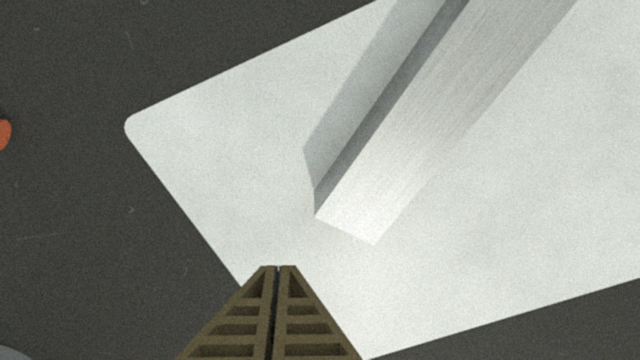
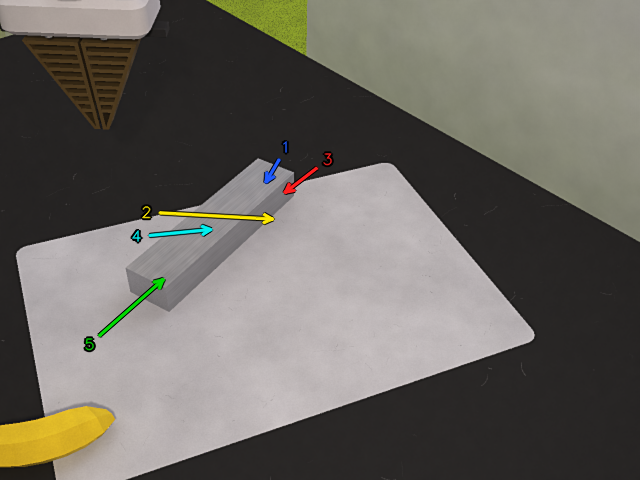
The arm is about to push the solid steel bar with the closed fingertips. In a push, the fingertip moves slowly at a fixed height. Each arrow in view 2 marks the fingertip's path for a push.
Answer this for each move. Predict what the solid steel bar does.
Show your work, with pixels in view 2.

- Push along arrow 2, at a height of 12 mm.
Center of mass: [217, 228]
Path: [160, 212] to [272, 219]
Looking along the push, its line passes 16 mm left of the center of mass.
Pushing on the left turns it clockwise.
Answer: It slides, and turns clockwise by about 30° (seen from above).
